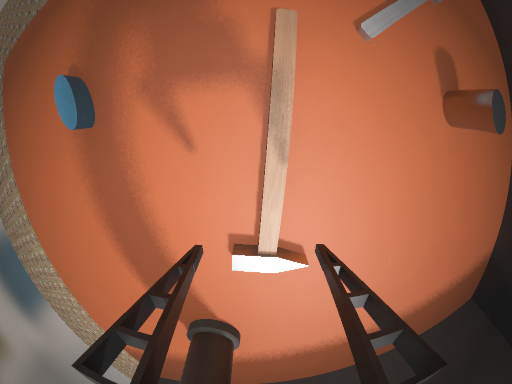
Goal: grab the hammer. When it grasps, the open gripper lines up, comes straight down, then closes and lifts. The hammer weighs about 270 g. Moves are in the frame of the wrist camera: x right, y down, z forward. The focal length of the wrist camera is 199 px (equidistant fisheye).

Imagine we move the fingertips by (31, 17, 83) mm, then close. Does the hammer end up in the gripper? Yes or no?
Yes
